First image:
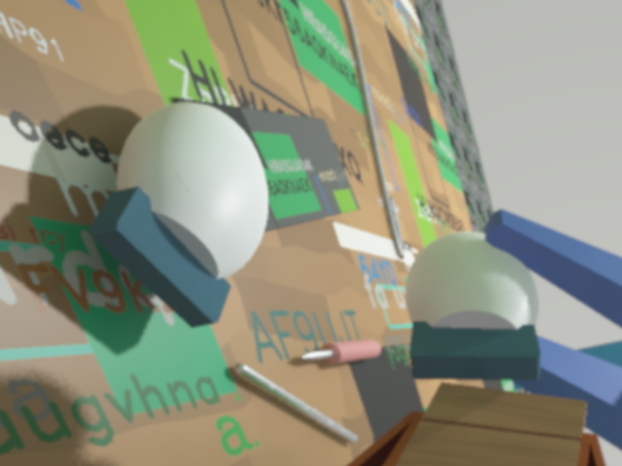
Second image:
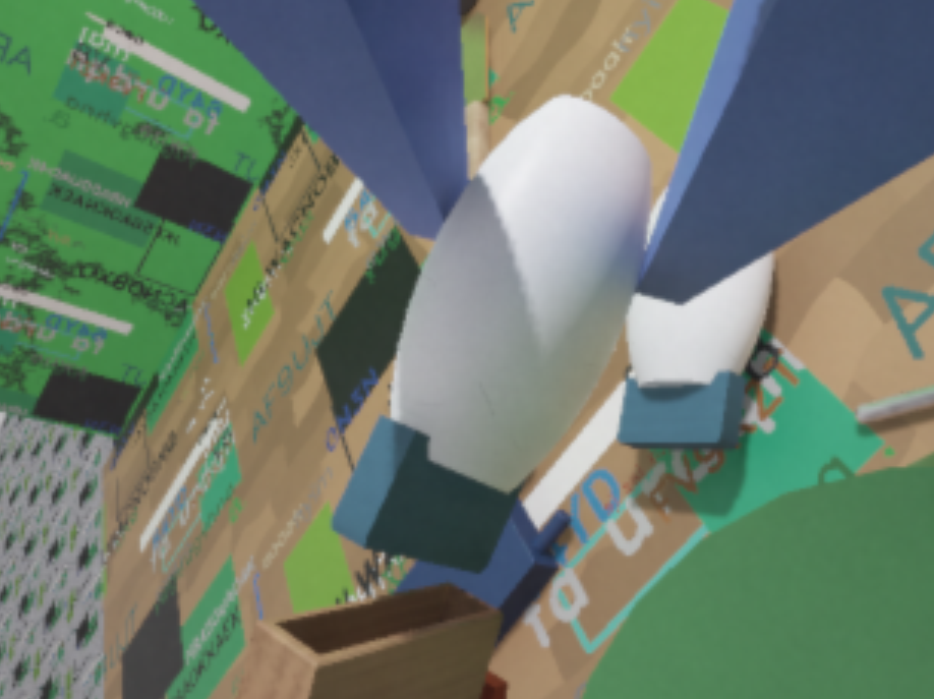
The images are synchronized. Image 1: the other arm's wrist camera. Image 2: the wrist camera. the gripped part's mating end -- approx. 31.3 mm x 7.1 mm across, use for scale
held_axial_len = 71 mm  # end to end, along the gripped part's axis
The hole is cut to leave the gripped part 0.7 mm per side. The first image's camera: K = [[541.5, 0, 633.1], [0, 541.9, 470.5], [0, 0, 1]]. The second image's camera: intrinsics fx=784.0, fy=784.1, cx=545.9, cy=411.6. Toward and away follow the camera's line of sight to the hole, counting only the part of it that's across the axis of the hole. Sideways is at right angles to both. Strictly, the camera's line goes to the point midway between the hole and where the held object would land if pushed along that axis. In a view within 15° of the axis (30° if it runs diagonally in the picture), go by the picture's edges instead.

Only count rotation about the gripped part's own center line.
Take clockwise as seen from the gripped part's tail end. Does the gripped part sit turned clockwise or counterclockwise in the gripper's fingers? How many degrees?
clockwise, 29.4°
